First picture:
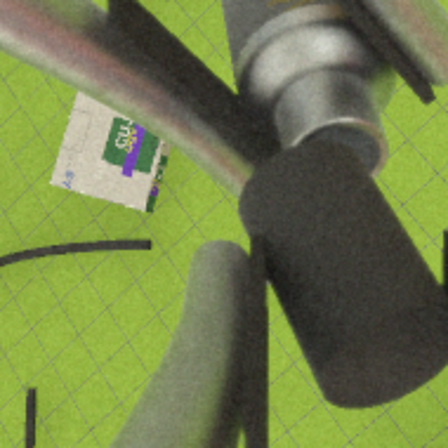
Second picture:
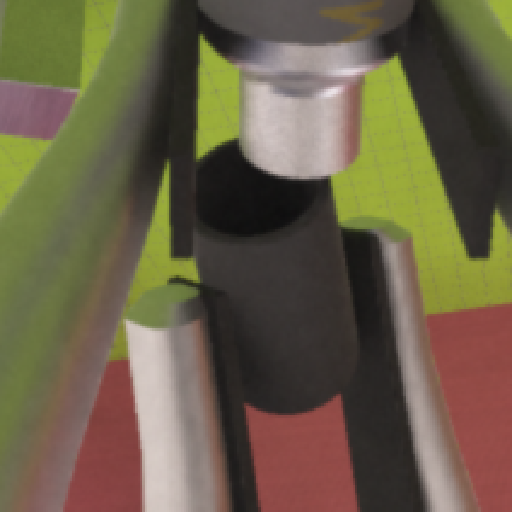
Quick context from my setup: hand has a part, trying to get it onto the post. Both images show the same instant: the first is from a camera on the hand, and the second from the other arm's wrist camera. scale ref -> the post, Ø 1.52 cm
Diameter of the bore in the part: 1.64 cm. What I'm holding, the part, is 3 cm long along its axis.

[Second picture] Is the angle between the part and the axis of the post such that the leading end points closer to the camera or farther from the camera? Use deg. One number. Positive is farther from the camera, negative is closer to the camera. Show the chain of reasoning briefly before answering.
Leading end at [254, 184]
30 mm back along its center line: [289, 349]
If it were straight, that would be at [251, 377]
The difference has a component of 25.7 px farther from the camera
At about 5.82 px/mm, that's 25.7 / 5.82 = 4.4 mm
Its back end leans asin(4.4 / 30) = 8° that way, so its leading end points closer to the camera
Final answer: -8
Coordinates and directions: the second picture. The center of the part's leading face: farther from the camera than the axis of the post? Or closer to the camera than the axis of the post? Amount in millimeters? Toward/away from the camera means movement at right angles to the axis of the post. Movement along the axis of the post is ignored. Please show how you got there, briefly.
The second picture: leading end at [254, 184], post at [299, 143]
The first picture: leading end at [300, 190], post at [338, 159]
Let g be the gap along the axis, d the offset away from the second picture's camera, and s the offset to the right in the second picture
s ≈ -5.5 mm
In the second picture it looks 5.2 mm out along the axis: 0.84 g - 0.55 d - 0.01 s = 5.2
In the first picture it looks 2.9 mm out along the axis: 0.71 g + 0.63 d - 0.31 s = 2.9
Solving: g = 4.2 mm, d = -2.9 mm
Final answer: closer, 2.9 mm
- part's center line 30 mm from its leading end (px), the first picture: [393, 359]
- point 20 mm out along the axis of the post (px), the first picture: [366, 265]
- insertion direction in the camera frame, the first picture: [-0.12, -0.67, 0.73]
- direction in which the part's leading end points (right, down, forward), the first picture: [-0.34, -0.64, 0.69]
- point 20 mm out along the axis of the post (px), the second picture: [295, 276]
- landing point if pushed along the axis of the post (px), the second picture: [254, 155]
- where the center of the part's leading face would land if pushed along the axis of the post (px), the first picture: [296, 169]
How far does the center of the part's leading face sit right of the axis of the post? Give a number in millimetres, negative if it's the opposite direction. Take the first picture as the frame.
-6.2
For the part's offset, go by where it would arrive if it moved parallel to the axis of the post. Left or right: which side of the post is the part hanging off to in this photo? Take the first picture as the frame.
left
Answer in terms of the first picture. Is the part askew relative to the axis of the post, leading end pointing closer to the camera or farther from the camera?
closer
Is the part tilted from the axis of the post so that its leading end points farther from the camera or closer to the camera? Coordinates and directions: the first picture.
closer
